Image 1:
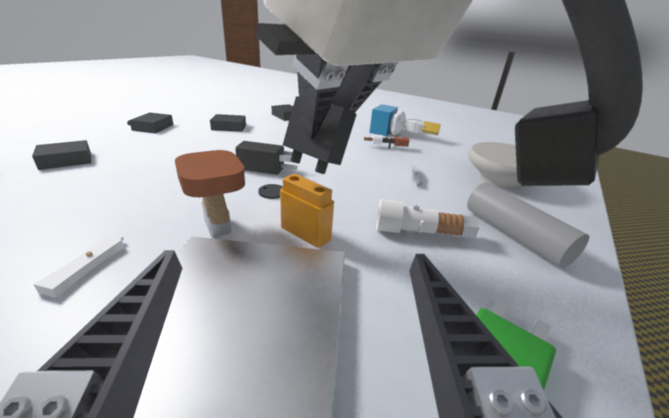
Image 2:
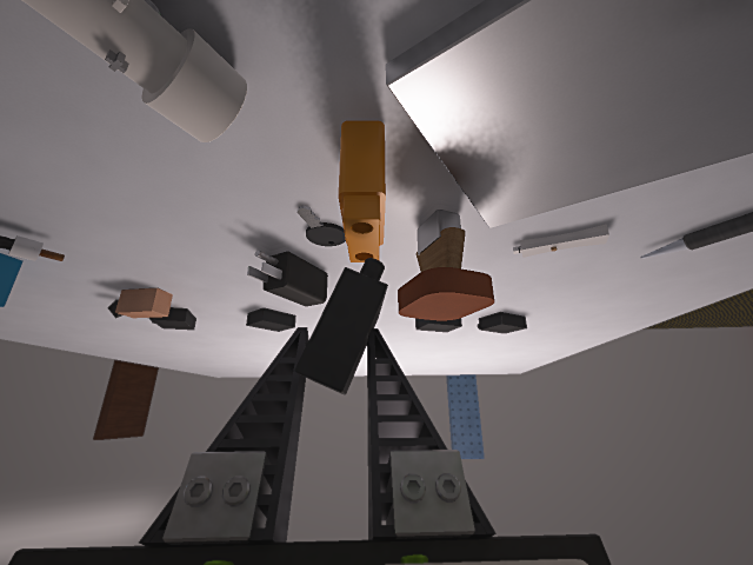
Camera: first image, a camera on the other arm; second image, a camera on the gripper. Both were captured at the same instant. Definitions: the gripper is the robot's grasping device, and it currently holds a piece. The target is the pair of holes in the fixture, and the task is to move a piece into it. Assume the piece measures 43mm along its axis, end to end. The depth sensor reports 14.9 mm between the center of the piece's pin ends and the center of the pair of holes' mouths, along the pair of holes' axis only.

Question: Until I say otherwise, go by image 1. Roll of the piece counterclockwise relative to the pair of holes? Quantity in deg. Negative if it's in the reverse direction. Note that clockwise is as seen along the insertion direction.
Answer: -4
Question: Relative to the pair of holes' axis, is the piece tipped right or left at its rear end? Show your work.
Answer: Leading end at (306, 167)
20 mm back along its center line: (315, 138)
If it were straight, that would be at (307, 138)
The difference has a component of 7.9 px right
At about 1.54 px/mm, that's 7.9 / 1.54 = 5.1 mm
Its rear end leans asin(5.1 / 20) = 15° that way, so its leading end points left
=> right
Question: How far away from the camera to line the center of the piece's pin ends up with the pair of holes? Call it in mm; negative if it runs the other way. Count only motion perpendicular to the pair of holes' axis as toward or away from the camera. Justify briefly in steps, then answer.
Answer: Image 1: leading end at (306, 167), pair of holes at (307, 183)
Image 2: leading end at (373, 275), pair of holes at (363, 243)
Let g be the gap along the axis, d the offset away from image 1's camera, and s the offset to the right in image 1
s ≈ -0.4 mm
In image 1 it looks 10.9 mm out along the axis: 0.89 g + 0.45 d = 10.9
In image 2 it looks 4.1 mm across the axis (right is positive): -0.71 d - 0.7 s = 4.1
Solving: g = 15.0 mm, d = -5.4 mm
=> 5.4
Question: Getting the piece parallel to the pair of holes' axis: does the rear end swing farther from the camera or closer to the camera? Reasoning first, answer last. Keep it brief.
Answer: If it were straight, the piece would be seen about 66° from end-on
It's seen about 84° from end-on
Its rear end leans 84 - 66 = 18° farther from the camera, so its leading end points closer to the camera
=> closer
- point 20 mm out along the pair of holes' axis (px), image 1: (307, 157)
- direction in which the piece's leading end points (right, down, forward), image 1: [-0.30, 0.93, 0.21]
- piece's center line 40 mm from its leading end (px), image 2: (327, 377)
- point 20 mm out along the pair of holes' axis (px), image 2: (362, 291)
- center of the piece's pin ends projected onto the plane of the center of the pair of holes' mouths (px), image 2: (373, 239)
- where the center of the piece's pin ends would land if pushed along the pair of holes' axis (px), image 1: (306, 187)
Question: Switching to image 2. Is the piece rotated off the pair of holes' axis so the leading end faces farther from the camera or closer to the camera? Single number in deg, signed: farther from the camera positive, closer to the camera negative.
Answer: -1
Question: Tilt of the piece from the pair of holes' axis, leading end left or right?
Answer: right
